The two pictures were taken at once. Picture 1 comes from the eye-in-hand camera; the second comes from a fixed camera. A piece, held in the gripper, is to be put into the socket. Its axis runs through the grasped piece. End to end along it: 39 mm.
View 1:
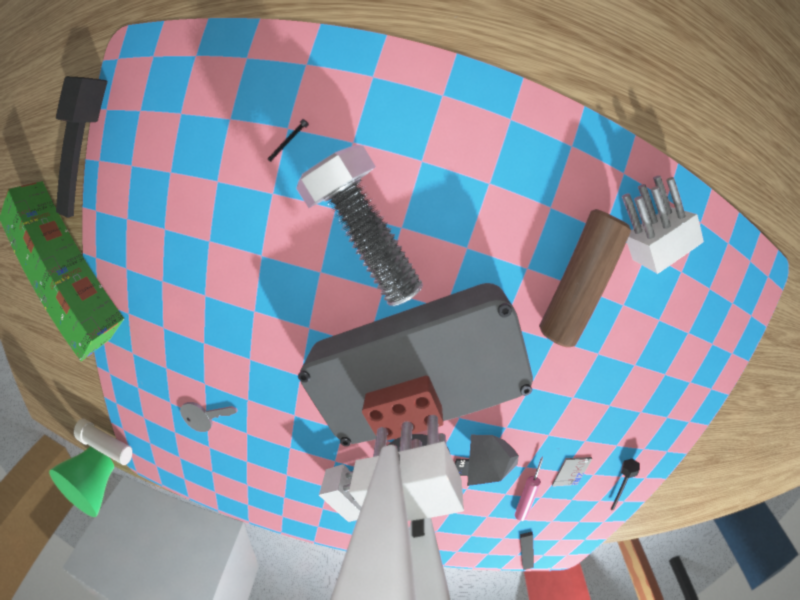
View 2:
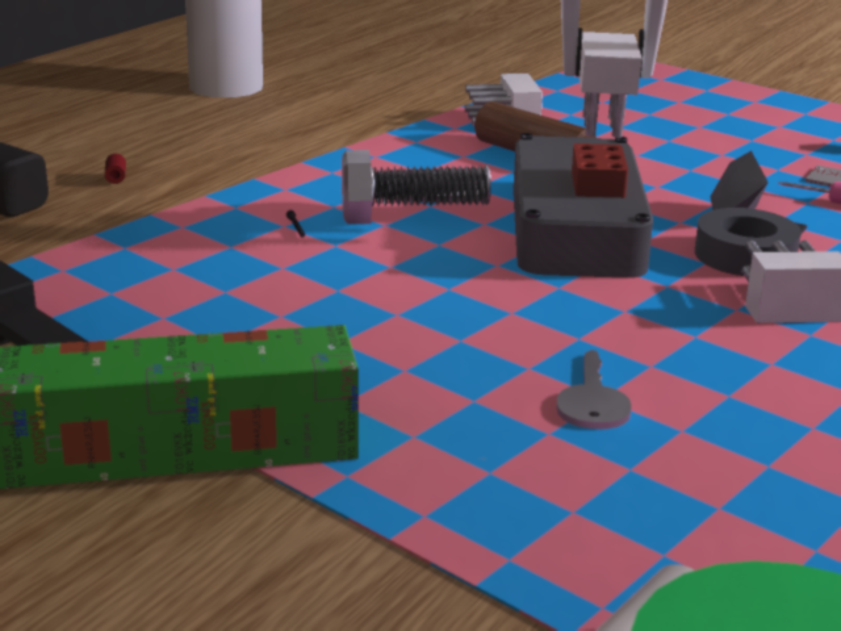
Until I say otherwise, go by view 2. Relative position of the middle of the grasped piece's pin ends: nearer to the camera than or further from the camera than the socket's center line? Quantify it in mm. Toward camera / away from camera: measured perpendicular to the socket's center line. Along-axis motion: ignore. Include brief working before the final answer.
View 2: leading end at (601, 126), socket at (600, 156)
View 1: leading end at (411, 434), socket at (402, 418)
Let g be the gap along the axis, d the offset away from view 2's camera, and s the offset to the right in view 2
s ≈ -0.5 mm
In view 2 it looks 13.8 mm out along the axis: 0.94 g + 0.33 d = 13.8
In view 1 it looks 4.4 mm across the axis (right is positive): 0.95 d + 0.31 s = 4.4
Solving: g = 13.0 mm, d = 4.8 mm
Answer: Further, 4.8 mm
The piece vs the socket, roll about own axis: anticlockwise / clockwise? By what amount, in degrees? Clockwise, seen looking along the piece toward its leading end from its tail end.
Clockwise, 1 degree
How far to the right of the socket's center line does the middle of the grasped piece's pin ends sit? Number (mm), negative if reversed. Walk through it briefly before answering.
Leading end at (601, 126), socket at (600, 156)
Gap along the axis ≈ 13.0 mm
Pushed straight in, it lands at (599, 152)
Its miss has a component of 1.0 px to the left
Scale that way ≈ 2.16 px/mm
Offset = 1.0 / 2.16 = 0.5 mm
Answer: -0.5
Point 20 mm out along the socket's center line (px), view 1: (401, 447)
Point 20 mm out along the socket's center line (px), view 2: (603, 115)
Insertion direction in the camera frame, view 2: [-0.02, 0.89, 0.45]
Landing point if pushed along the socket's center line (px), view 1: (412, 415)
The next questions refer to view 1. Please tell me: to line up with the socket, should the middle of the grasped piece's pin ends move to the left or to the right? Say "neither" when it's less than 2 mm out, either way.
Left
